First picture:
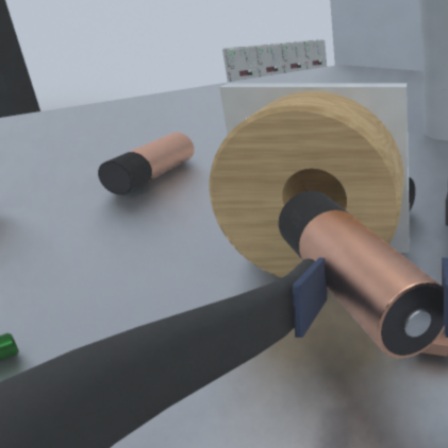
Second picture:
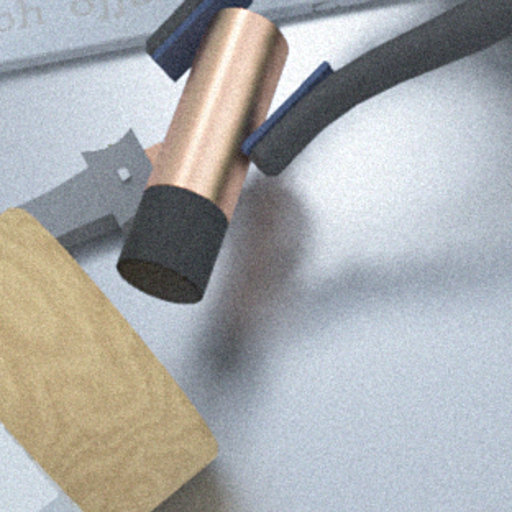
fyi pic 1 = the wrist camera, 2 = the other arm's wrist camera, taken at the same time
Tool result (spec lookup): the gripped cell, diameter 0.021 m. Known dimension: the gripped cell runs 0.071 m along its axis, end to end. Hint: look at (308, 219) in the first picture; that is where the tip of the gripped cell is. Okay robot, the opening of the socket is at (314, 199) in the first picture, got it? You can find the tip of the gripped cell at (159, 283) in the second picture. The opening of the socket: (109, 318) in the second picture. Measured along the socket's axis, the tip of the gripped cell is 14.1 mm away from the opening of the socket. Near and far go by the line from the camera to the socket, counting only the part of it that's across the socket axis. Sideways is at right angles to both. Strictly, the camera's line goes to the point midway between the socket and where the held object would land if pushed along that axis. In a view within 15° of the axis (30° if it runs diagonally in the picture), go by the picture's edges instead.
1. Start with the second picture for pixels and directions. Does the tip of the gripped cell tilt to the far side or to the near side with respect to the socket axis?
near side
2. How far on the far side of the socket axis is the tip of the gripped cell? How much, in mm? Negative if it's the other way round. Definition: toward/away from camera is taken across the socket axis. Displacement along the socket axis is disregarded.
1.9
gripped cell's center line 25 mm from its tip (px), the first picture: (338, 247)
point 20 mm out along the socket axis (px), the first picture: (302, 221)
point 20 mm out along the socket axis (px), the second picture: (178, 264)
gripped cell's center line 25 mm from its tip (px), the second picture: (193, 191)
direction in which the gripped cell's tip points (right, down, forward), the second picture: [-0.26, 0.92, -0.28]
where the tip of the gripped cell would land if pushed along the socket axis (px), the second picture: (111, 321)
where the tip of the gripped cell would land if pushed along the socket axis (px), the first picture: (316, 204)
